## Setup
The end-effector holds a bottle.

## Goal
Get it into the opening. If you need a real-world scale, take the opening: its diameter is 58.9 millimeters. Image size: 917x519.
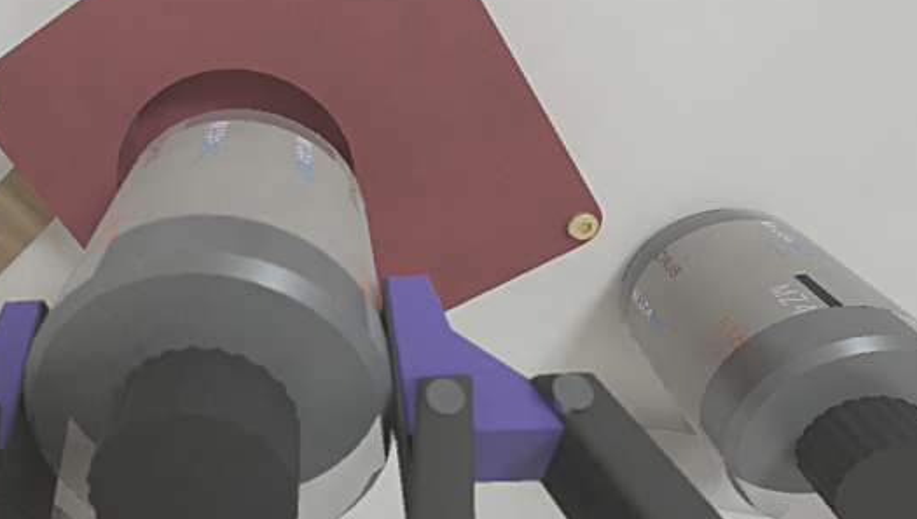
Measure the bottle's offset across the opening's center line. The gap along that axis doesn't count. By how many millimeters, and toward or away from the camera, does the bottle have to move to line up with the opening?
3 mm away from the camera.

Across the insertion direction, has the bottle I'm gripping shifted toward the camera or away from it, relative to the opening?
It has shifted toward the camera.

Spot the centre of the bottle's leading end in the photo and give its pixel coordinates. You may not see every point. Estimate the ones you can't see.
(242, 221)

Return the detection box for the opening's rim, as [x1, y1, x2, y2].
[116, 69, 355, 287]

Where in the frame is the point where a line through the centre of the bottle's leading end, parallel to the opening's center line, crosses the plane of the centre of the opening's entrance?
(250, 176)

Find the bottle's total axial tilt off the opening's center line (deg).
0°

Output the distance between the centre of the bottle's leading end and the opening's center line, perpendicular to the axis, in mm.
5 mm
